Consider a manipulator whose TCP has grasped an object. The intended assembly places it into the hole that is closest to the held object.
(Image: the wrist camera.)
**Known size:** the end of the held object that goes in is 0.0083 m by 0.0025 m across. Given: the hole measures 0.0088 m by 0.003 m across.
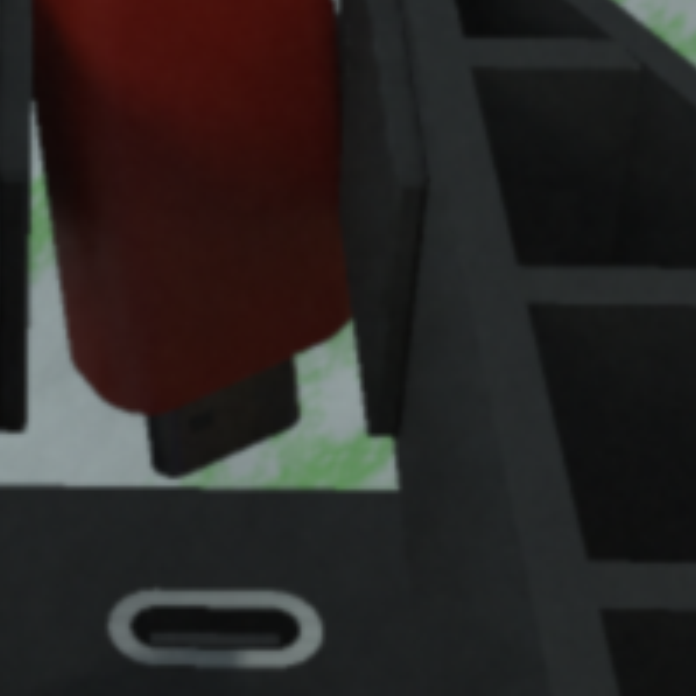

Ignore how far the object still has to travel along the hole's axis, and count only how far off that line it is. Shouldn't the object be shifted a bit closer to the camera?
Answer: Yes
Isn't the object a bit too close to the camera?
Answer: No
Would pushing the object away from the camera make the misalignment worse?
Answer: Yes
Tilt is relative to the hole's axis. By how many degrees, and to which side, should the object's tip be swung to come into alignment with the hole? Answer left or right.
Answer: 8 degrees, left
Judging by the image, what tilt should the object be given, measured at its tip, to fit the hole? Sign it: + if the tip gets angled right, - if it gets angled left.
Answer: -8°
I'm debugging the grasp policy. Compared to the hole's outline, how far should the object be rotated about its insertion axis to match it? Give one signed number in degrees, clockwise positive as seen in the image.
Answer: 27°
